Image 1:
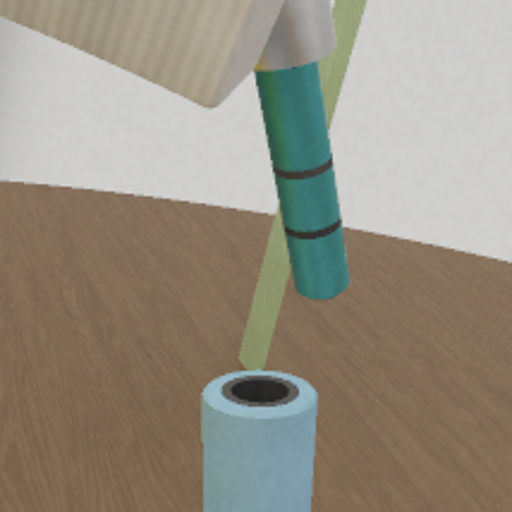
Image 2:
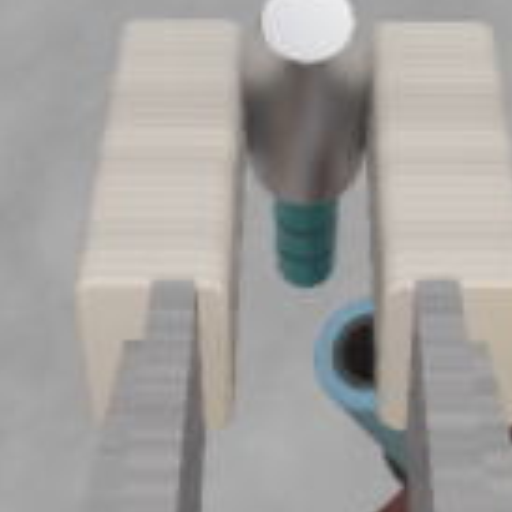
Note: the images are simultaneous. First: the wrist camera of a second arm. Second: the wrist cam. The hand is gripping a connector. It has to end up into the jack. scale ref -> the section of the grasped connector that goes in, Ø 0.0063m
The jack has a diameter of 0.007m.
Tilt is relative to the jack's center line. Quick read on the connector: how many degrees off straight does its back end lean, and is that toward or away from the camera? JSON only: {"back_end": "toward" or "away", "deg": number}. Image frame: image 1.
{"back_end": "toward", "deg": 16}

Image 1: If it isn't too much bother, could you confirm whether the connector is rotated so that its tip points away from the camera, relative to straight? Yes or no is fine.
Yes

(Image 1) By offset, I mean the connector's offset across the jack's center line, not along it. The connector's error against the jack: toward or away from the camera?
Away

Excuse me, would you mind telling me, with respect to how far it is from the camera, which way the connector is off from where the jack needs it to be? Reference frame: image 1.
Too far from the camera

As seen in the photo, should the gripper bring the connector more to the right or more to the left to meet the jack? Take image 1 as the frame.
It should bring it more to the left.

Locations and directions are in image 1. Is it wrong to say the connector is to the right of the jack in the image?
No
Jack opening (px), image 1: (260, 390)
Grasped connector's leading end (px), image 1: (323, 289)
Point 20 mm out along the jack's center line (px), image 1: (265, 229)
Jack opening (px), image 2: (371, 351)
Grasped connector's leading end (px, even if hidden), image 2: (305, 262)
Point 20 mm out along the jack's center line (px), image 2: (314, 284)
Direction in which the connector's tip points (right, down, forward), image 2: [-0.04, 0.37, 0.93]
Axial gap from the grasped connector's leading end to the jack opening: 12.7 mm
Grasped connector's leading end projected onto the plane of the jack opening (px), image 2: (341, 305)
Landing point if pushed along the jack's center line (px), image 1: (317, 389)
